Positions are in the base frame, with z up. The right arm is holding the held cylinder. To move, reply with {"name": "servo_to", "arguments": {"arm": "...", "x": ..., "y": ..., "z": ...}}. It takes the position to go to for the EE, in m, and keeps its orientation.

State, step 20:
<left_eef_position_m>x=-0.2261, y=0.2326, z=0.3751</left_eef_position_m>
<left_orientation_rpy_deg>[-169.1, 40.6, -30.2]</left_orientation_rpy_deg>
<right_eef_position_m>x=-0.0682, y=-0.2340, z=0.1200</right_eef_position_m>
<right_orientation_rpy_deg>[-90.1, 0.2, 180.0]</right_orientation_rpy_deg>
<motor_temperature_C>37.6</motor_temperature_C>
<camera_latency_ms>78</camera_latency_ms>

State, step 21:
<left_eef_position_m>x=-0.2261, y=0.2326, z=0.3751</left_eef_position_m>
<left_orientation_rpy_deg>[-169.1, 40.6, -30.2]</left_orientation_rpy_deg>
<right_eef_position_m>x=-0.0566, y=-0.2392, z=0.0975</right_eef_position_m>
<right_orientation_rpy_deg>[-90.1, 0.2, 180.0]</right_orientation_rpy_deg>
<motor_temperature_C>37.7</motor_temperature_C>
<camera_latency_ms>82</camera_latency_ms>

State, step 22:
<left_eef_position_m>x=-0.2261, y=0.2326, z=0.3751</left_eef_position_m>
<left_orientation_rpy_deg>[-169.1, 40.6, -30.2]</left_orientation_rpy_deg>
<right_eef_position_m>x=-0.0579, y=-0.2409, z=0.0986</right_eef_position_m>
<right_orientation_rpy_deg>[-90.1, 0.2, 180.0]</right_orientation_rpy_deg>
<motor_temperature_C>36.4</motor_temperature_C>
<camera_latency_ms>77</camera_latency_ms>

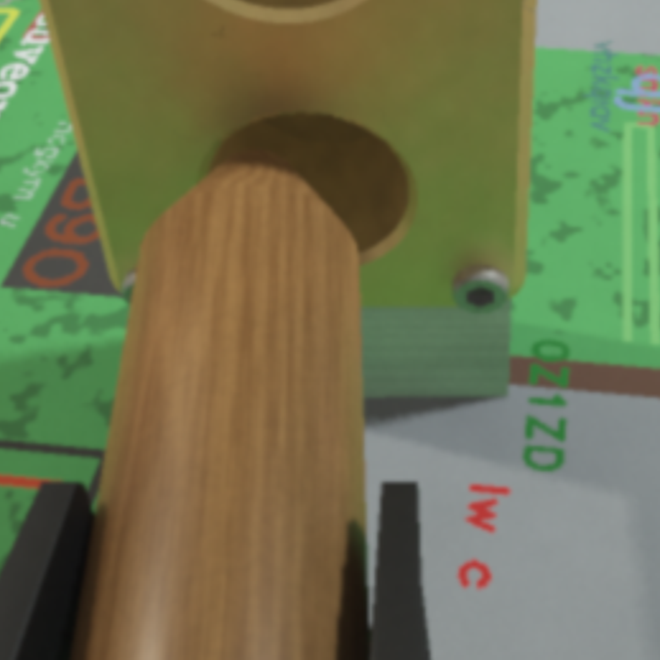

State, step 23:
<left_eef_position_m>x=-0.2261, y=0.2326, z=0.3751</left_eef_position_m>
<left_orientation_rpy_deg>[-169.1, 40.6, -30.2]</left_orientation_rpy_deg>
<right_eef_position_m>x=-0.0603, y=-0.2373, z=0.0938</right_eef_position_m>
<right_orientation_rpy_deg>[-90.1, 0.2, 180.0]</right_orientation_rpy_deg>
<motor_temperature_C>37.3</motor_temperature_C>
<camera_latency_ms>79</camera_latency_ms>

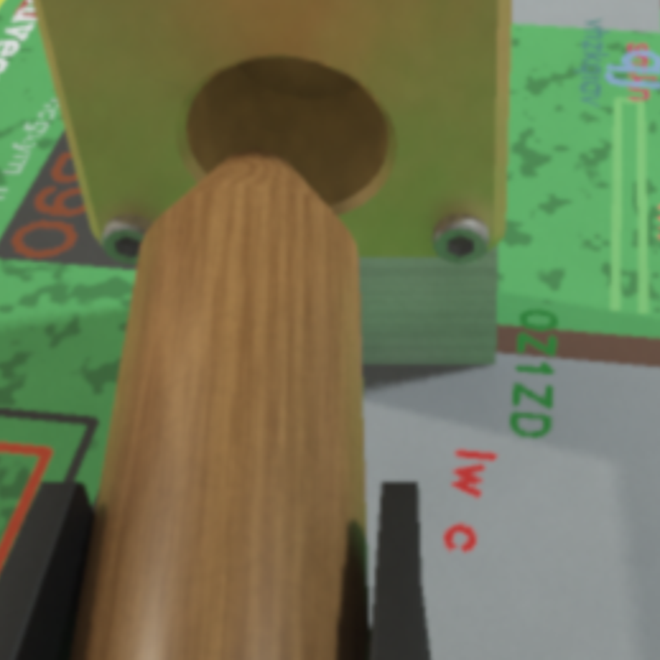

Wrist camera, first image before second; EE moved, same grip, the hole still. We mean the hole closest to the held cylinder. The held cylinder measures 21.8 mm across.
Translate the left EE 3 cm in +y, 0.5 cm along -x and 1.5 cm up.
{"name": "servo_to", "arguments": {"arm": "left", "x": -0.2311, "y": 0.2626, "z": 0.3901}}
